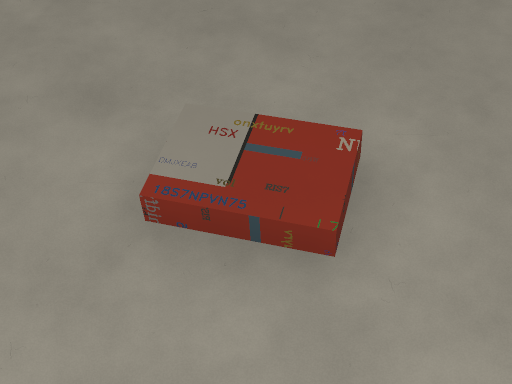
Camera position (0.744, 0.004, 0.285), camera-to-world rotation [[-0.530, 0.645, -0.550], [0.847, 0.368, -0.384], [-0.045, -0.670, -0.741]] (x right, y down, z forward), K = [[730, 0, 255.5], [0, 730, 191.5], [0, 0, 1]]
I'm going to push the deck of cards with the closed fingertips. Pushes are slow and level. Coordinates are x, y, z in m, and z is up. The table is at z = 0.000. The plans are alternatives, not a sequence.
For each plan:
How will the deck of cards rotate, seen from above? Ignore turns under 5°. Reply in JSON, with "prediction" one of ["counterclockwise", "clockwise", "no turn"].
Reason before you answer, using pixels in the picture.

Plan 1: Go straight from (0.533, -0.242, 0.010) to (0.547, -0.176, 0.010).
Center of mass: (255, 174)
Path: (107, 117) to (187, 175)
Looking along the push, its line passes 0.024 m right of the center of mass.
Pushing on the right turns it counterclockwise.
Answer: {"prediction": "counterclockwise"}

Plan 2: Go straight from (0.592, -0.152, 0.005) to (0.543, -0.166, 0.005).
Center of mass: (255, 174)
Path: (176, 260) to (208, 184)
Looking along the push, its line passes 0.024 m left of the center of mass.
Pushing on the left turns it clockwise.
Answer: {"prediction": "clockwise"}
